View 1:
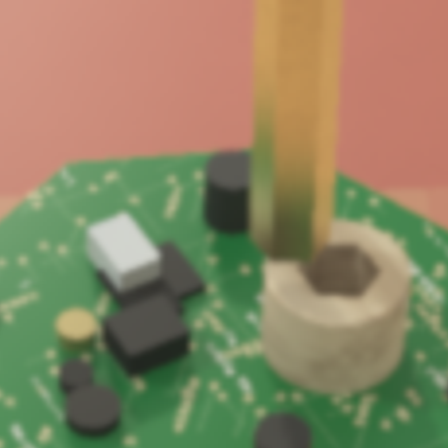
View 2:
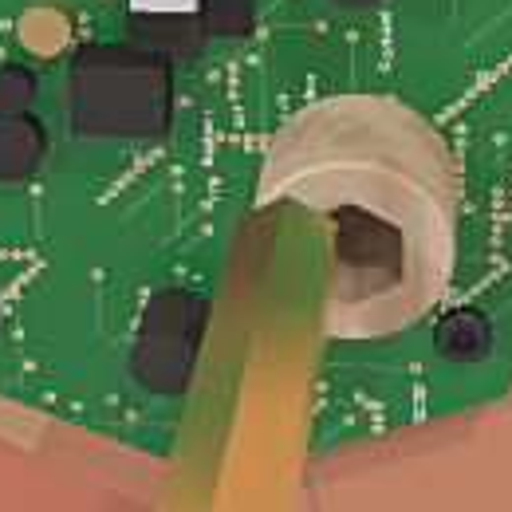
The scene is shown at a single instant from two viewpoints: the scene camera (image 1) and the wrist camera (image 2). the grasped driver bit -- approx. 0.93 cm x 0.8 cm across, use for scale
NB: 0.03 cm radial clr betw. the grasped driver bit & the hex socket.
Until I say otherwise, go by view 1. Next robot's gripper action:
Swing the grasped driver bit's rear end 2° right, pivoting on its tip. Move the grasped driver bit 5.9 mm right. Then slide it straight in.

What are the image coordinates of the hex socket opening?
[338, 269]

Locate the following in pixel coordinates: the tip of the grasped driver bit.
[290, 240]

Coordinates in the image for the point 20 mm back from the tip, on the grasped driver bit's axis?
[295, 111]

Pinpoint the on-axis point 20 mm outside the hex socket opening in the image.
[352, 144]

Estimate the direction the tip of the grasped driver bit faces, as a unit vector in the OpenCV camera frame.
[0.03, 0.69, 0.73]

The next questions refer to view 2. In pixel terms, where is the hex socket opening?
[350, 254]

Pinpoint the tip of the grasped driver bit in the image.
[288, 242]

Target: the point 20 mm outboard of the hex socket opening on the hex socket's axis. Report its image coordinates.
[333, 401]

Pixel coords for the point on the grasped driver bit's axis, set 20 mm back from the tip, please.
[255, 385]

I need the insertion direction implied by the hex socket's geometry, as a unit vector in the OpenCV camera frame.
[0.09, -0.38, 0.92]

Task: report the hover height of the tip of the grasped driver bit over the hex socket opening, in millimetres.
4.1

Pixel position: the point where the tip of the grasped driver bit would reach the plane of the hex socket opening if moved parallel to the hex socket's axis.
[292, 216]

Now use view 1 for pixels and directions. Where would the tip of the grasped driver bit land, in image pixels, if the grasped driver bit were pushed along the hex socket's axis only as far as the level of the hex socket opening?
[288, 265]
